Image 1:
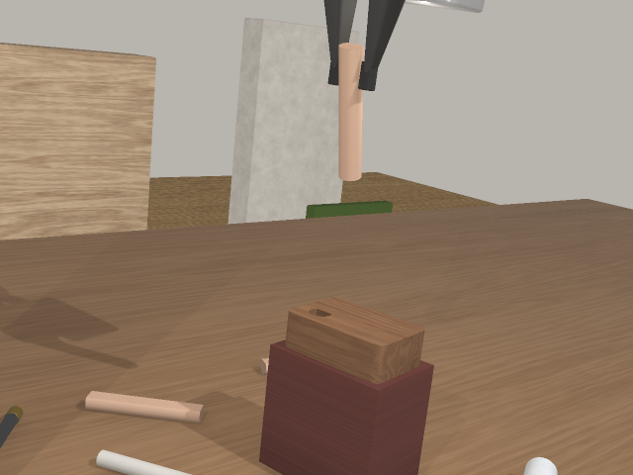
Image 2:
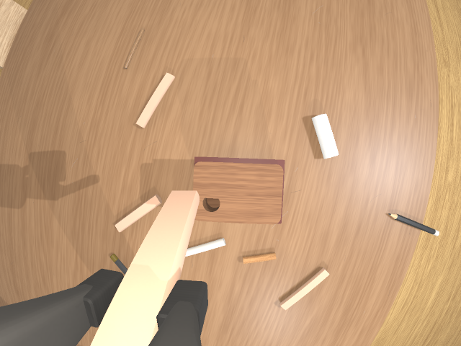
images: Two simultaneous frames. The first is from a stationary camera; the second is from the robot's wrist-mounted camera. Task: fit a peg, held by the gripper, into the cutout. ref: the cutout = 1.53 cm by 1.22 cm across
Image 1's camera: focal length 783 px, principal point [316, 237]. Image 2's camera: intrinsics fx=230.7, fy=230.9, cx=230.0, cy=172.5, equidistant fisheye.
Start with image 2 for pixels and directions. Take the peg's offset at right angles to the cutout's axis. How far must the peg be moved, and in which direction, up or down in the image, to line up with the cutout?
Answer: 16.3 mm down
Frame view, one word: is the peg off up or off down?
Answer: up
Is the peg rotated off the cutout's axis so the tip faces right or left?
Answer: Left
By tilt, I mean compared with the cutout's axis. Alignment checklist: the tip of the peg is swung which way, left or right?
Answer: left
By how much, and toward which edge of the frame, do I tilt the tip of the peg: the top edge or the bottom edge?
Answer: 16° toward the bottom edge
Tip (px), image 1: [350, 176]
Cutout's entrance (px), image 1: [320, 312]
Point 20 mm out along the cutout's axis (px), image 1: [323, 283]
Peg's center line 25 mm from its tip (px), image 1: [350, 140]
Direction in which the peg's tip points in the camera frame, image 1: [0.01, 0.88, 0.48]
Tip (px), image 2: [184, 198]
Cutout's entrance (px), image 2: [211, 203]
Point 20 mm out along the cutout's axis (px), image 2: [207, 207]
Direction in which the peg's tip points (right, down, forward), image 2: [-0.01, -0.30, 0.95]
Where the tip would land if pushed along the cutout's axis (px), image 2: [211, 184]
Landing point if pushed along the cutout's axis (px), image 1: [334, 307]
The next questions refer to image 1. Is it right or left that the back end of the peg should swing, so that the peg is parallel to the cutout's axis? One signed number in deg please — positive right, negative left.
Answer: 6
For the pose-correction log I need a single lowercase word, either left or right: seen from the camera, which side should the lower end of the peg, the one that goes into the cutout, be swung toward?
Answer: left
